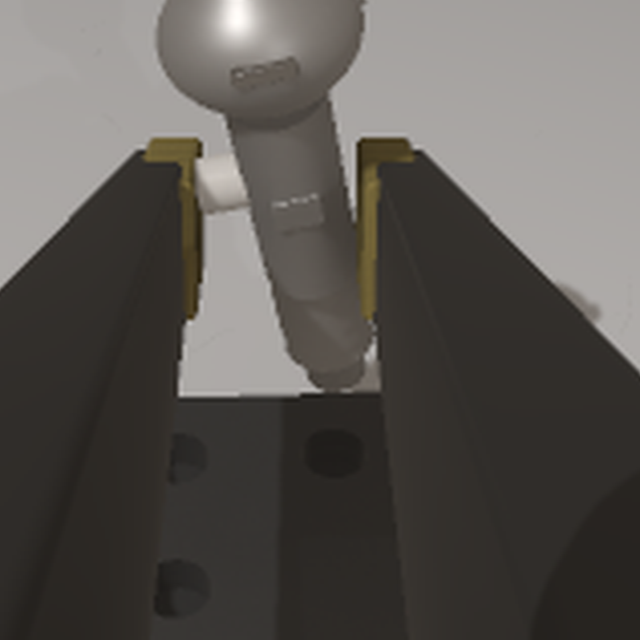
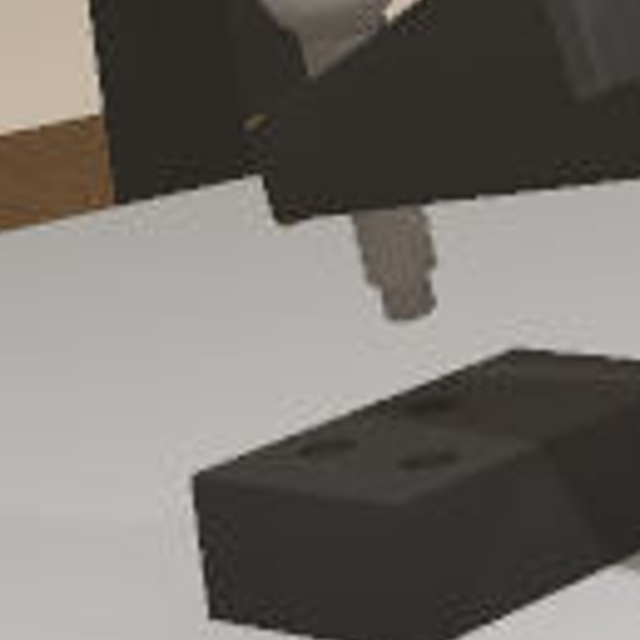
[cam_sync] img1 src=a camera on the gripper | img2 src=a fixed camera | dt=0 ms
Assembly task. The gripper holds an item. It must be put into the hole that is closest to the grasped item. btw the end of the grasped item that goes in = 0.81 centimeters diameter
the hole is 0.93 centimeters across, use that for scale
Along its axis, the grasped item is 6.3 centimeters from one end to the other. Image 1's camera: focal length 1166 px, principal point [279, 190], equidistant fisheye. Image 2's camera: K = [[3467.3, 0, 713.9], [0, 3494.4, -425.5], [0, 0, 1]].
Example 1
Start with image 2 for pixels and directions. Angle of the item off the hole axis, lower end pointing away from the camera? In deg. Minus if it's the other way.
10

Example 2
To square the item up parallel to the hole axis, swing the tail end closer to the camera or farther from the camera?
farther

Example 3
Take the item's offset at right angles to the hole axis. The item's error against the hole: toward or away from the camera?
Away

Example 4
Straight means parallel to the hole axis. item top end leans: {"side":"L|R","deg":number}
{"side":"L","deg":6}

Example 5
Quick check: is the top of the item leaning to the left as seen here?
Yes.

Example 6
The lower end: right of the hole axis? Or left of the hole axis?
left

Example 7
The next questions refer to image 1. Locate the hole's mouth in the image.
[334, 452]

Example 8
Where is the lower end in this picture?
[336, 370]

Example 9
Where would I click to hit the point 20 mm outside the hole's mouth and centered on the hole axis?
[339, 354]

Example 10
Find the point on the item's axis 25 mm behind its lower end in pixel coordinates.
[307, 238]

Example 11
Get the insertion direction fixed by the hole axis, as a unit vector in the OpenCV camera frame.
[0.00, 0.80, 0.60]

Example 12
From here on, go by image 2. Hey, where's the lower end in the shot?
[411, 311]

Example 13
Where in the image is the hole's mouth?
[433, 405]

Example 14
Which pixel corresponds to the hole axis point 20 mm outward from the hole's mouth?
[416, 278]

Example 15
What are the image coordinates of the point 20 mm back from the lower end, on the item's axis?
[382, 192]

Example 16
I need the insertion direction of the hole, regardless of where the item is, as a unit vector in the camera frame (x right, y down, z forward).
[0.13, 0.99, 0.03]

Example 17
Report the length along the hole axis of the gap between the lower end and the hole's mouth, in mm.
14.7

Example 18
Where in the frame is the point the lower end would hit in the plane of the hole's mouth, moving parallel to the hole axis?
[423, 404]

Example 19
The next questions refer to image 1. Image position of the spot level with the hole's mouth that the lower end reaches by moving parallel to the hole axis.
[332, 441]

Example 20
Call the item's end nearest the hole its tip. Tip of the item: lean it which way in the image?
Left
